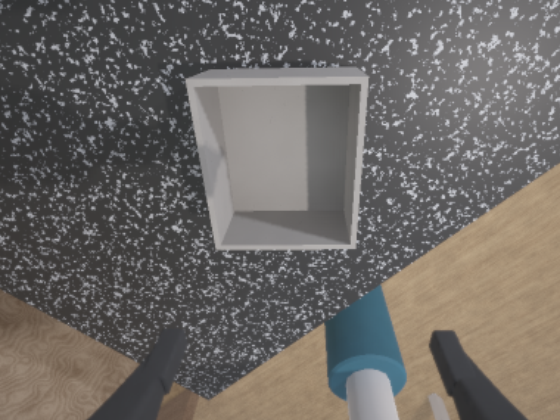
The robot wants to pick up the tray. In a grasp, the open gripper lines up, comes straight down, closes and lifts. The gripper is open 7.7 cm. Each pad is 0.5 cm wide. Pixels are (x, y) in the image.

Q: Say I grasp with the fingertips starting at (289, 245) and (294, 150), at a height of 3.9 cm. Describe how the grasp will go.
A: It's held firmly, and lifts cleanly.
